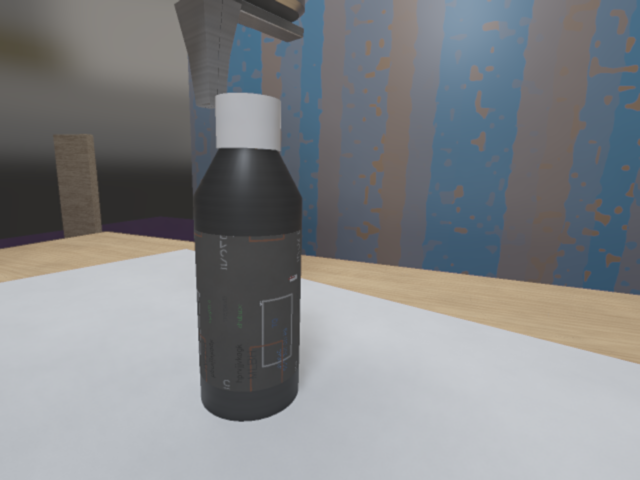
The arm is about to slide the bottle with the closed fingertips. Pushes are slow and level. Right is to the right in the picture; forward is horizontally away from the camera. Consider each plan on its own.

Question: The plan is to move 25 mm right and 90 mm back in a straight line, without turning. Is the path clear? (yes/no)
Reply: yes

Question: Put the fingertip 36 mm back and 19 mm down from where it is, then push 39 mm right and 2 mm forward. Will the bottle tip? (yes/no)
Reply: yes
